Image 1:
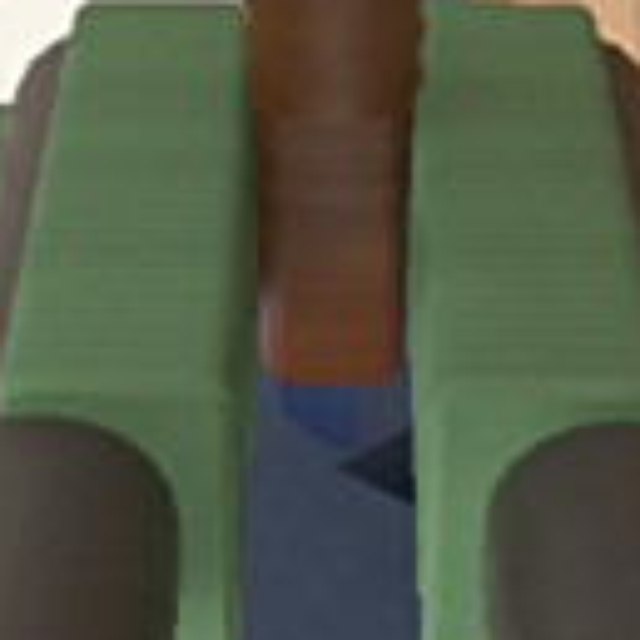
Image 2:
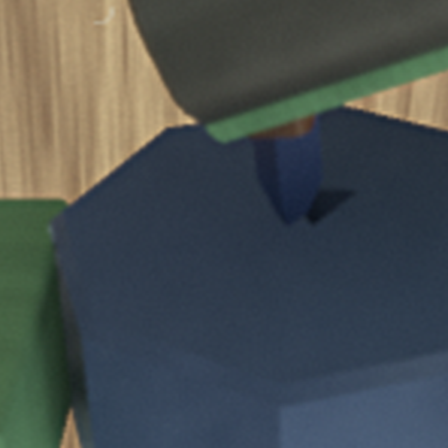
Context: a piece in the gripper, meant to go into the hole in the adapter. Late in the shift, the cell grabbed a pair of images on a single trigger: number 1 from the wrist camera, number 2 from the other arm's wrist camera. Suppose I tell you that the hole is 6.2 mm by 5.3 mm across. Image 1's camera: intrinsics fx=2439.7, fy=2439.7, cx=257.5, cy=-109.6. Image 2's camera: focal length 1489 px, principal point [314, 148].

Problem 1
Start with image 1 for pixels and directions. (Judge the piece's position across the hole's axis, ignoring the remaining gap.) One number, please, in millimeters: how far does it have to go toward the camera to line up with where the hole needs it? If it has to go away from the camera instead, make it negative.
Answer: +1.6 mm
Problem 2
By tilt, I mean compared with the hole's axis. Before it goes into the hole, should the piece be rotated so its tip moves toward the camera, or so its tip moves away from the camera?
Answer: It should be rotated so its tip moves away from the camera.
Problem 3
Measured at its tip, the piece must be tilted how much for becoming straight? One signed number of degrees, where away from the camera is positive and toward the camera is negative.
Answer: +4.3°
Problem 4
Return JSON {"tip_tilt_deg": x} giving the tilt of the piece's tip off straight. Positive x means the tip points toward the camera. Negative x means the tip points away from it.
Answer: {"tip_tilt_deg": 4.3}
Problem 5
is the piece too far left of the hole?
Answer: yes
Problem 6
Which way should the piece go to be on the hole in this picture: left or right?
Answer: right
